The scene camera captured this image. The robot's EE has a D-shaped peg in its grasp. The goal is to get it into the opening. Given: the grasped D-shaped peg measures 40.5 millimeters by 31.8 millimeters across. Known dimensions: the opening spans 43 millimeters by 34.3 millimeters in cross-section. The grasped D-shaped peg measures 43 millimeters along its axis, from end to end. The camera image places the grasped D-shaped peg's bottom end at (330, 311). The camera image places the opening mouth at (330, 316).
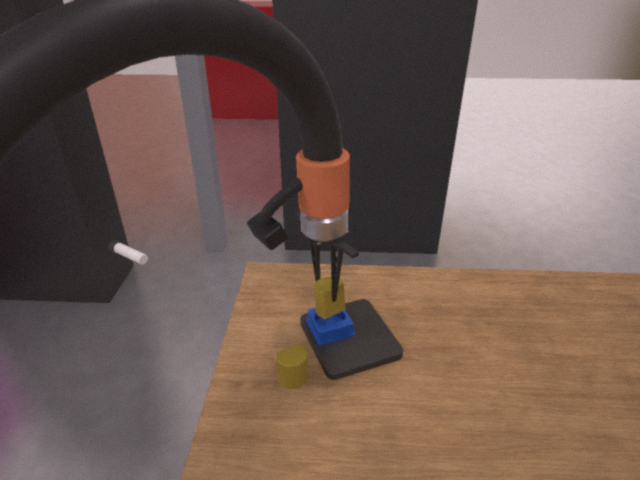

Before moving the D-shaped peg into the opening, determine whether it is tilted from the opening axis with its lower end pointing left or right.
Right
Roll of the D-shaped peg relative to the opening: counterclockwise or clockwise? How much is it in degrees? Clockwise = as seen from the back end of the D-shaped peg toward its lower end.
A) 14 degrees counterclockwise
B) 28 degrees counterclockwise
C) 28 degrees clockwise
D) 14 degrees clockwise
A
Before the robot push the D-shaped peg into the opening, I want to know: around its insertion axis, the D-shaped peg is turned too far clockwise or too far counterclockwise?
Too far counterclockwise
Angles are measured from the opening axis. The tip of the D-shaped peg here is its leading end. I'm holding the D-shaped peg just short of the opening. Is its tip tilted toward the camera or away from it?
Toward the camera.
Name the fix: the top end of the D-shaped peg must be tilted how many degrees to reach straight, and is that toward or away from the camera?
6 degrees toward the camera
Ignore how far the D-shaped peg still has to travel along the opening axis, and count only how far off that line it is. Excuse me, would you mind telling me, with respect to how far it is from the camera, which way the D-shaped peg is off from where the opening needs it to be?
Too near the camera
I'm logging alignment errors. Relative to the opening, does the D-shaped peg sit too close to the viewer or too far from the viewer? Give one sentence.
It sits too close to the viewer.
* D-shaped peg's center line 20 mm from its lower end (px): (329, 298)
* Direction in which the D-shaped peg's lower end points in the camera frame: [0.08, 0.89, 0.45]
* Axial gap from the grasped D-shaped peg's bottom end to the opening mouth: 17.5 mm
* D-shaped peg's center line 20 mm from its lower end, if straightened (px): (331, 299)
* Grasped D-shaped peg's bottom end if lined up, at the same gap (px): (330, 307)
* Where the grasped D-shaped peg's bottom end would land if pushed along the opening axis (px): (330, 320)
